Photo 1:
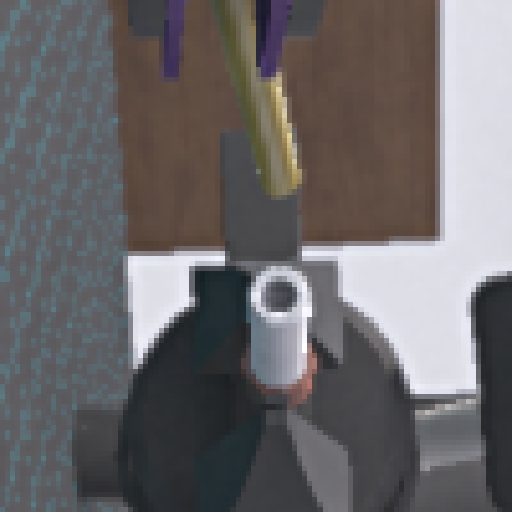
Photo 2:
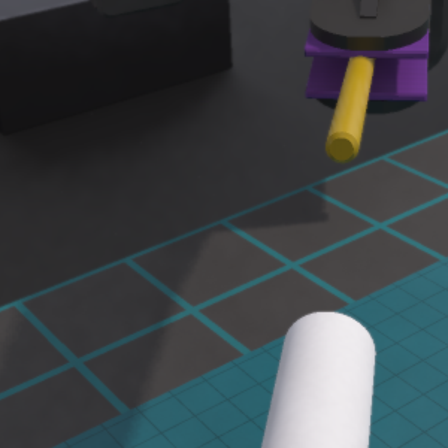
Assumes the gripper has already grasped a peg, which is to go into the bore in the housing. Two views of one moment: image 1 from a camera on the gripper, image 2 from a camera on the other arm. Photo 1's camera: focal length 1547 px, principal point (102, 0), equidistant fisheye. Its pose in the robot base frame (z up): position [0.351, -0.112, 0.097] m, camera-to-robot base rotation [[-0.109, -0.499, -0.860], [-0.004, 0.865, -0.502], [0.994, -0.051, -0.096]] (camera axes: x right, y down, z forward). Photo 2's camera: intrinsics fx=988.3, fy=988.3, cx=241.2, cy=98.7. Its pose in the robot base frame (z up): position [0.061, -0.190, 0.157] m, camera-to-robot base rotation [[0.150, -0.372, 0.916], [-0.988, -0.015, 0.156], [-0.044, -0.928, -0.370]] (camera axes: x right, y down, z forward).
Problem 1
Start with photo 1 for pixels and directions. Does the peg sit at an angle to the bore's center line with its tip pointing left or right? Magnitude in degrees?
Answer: 6 degrees right

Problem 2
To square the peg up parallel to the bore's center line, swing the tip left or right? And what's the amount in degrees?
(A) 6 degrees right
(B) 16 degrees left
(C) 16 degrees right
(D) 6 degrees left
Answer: D

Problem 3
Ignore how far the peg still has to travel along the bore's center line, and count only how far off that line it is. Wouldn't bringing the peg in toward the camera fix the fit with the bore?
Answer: No

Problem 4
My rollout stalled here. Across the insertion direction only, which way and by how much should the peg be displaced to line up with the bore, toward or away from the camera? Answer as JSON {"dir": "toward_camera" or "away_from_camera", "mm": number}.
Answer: {"dir": "away_from_camera", "mm": 2.3}
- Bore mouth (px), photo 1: (279, 295)
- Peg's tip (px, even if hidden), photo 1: (279, 180)
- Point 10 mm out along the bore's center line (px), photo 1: (279, 270)
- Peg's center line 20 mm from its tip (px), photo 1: (261, 102)
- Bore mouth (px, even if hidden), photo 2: (329, 347)
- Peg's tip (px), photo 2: (341, 149)
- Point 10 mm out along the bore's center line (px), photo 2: (338, 289)
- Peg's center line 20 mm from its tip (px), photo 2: (351, 106)
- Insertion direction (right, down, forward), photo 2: [-0.17, 0.38, -0.91]
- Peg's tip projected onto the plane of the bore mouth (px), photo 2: (305, 347)
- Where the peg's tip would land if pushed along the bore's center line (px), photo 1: (278, 310)
